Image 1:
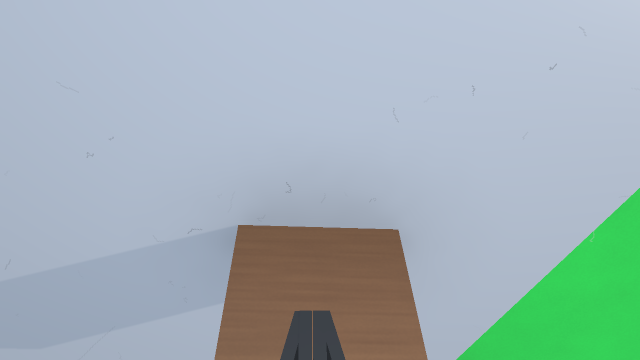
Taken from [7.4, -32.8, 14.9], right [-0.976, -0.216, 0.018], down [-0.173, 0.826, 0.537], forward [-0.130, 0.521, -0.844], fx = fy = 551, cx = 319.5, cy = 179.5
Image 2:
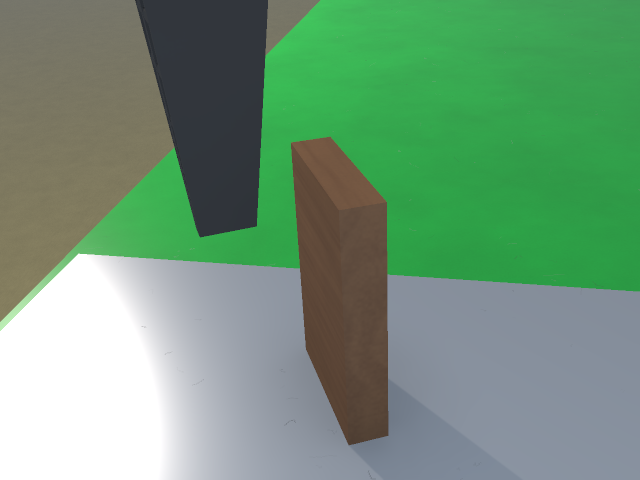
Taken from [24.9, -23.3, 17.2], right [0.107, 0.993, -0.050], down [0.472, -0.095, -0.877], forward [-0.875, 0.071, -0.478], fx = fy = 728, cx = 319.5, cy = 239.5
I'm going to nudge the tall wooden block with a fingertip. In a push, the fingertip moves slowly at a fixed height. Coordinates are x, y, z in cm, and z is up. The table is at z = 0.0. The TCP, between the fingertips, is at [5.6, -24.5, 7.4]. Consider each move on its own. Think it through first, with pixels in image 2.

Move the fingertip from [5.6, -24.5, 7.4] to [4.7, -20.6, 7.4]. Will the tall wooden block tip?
Center of mass: [339, 288]
Path: [226, 227] to [350, 203]
The push is 7.4 cm up, and the edge of the base is 0.7 cm past the center of mass.
Tipping takes table friction over about 0.1, and most tables have more.
Answer: Yes.

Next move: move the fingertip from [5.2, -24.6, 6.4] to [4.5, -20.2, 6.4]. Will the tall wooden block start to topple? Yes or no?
Center of mass: [339, 288]
Path: [225, 252] to [362, 228]
The push is 6.4 cm up, and the edge of the base is 0.7 cm past the center of mass.
Tipping takes table friction over about 0.1, and most tables have more.
Answer: Yes

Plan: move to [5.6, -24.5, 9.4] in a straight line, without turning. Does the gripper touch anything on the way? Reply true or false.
Path of the gripper's tip: [226, 227] to [218, 164]
Height above the table: 7.4 cm to 9.4 cm
Nothing is in the way.
Answer: false
